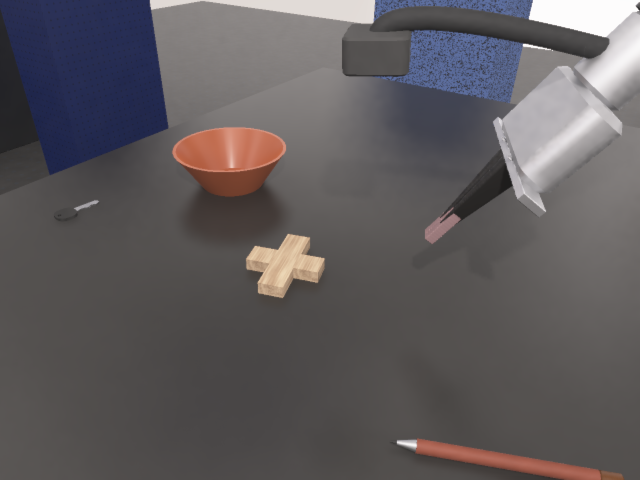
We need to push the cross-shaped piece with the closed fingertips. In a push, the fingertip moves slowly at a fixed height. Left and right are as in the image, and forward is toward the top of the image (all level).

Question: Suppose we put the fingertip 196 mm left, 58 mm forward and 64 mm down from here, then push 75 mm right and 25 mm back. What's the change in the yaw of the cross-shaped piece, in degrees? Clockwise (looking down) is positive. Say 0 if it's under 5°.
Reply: -25
